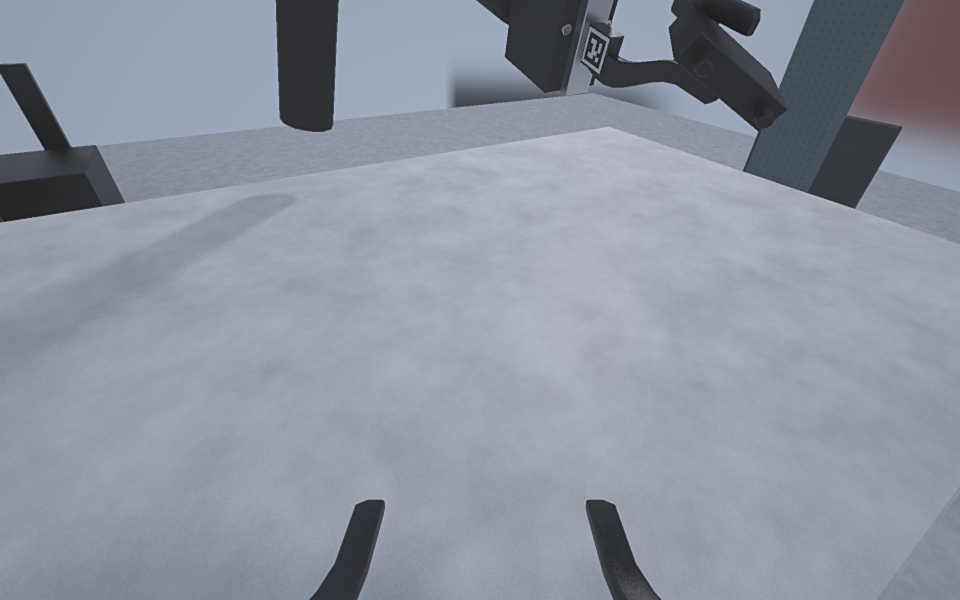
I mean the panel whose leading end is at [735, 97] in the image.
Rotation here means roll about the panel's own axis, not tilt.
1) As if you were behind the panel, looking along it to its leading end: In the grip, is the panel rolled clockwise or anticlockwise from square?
anticlockwise
